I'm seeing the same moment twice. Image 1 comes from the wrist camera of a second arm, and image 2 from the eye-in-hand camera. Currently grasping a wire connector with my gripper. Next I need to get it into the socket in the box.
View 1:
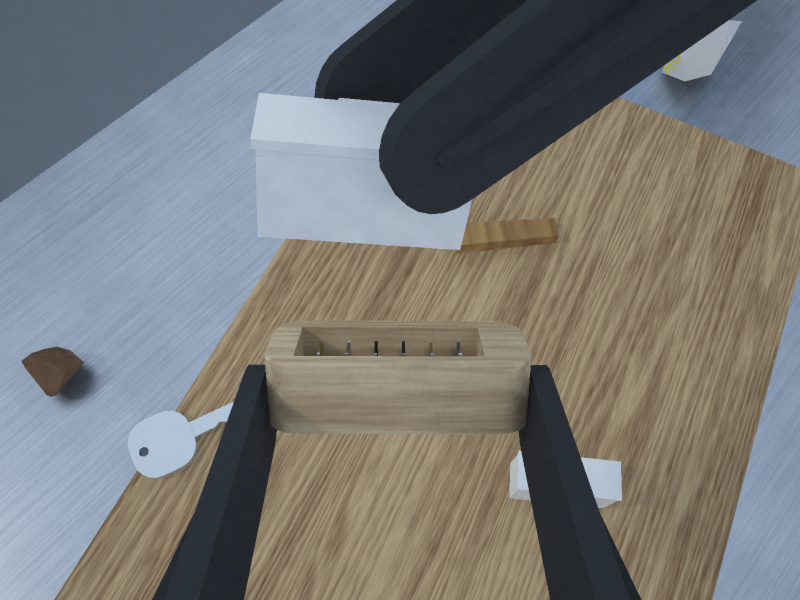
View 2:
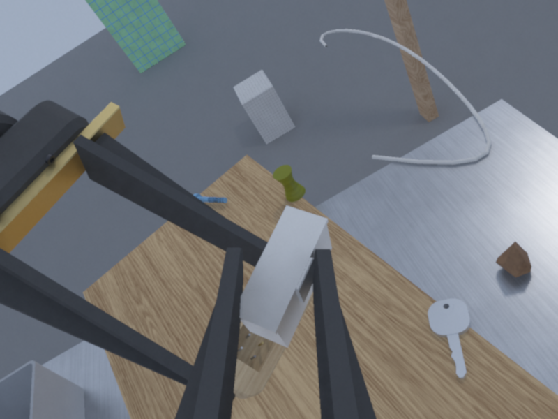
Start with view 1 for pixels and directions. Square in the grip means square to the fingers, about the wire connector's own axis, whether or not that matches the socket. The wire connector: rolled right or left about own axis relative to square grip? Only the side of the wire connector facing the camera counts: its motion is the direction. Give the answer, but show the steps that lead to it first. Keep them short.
Across its leading end, its midline runs from (261, 213) to (456, 227)
Square in the fingers, that would run from (266, 241) to (444, 202)
So it's rolled about 24° left
So: Left
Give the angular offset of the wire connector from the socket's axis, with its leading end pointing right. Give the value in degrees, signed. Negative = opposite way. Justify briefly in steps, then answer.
Leading end at (360, 220)
20 mm back along its center line: (369, 133)
If it were straight, that would be at (358, 117)
The difference has a component of 11.7 px right
At about 5.43 px/mm, that's 11.7 / 5.43 = 2.2 mm
Its rear end leans asin(2.2 / 20) = 6° that way, so its leading end points left
So: -6
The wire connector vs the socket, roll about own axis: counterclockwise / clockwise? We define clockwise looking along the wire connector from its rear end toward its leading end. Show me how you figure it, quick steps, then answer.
Across its leading end, its midline runs from (261, 213) to (456, 227)
Matched to the socket, that would run from (261, 209) to (456, 231)
So it's rolled about 4° counterclockwise
So: Counterclockwise
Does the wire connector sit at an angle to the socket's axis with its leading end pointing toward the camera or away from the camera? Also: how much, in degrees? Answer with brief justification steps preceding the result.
If it were straight, the wire connector would be seen about 75° from end-on
It's seen about 51° from end-on
Its rear end leans 75 - 51 = 24° toward the camera, so its leading end points away from the camera
So: Away, 24°
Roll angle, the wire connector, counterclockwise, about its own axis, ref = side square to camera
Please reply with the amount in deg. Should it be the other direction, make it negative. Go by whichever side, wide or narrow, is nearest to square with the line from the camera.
4
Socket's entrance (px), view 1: (389, 341)
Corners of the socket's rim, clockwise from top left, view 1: (302, 327), (477, 327), (485, 356), (293, 355)
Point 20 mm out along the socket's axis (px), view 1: (389, 251)
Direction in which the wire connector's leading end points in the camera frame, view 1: [-0.13, 0.69, 0.71]
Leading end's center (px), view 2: (292, 288)
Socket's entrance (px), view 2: (268, 318)
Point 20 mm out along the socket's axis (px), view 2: (280, 307)
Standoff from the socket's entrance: 26.6 mm
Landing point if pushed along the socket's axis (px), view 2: (274, 305)
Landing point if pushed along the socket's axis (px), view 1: (362, 341)
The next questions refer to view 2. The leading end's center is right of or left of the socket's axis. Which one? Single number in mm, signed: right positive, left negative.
2.6
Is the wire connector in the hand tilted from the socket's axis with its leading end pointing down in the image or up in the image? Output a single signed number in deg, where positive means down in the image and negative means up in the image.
5
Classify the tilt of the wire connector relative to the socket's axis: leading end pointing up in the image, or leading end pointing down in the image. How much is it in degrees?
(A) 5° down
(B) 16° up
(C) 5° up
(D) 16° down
A
